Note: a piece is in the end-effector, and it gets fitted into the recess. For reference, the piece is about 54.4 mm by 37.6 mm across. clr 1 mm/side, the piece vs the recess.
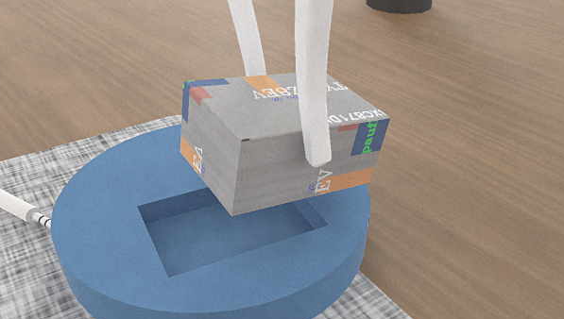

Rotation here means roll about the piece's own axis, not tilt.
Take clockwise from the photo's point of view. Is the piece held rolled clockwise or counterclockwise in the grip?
counterclockwise
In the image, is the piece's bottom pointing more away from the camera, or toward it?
away
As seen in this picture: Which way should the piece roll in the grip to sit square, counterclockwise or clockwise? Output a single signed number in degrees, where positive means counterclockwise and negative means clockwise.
-11
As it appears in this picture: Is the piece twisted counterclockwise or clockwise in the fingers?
counterclockwise
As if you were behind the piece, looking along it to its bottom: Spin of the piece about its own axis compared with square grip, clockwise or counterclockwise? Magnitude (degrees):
counterclockwise, 11°
